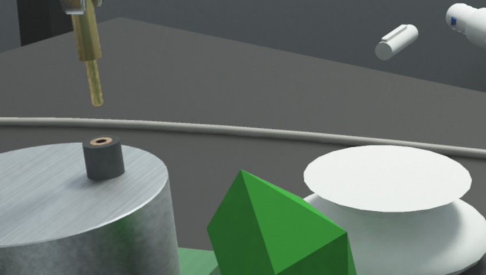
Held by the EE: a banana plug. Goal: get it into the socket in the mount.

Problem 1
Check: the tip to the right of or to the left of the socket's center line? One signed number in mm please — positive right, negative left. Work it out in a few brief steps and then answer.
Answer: Tip at (98, 104), socket at (101, 141)
Gap along the axis ≈ 14.6 mm
Pushed straight in, it lands at (103, 142)
Its miss has a component of 2.4 px right
Scale that way ≈ 2.72 px/mm
Offset = 2.4 / 2.72 = 0.9 mm
Final answer: 0.9
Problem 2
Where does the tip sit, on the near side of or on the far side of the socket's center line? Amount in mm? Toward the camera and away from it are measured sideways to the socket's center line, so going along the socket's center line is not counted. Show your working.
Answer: Tip at (98, 104), socket at (101, 141)
Gap along the axis ≈ 14.6 mm
Pushed straight in, it lands at (103, 142)
Its miss has a component of 1.3 px to the near side
Scale that way ≈ 0.85 px/mm
Offset = 1.3 / 0.85 = 1.5 mm
Final answer: Near side, 1.5 mm
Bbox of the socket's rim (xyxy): [95, 139, 106, 143]
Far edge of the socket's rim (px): (100, 139)
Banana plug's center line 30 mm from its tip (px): (84, 25)
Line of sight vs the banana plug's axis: 73°
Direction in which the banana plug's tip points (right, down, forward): [0.11, 0.93, 0.35]
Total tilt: 1°
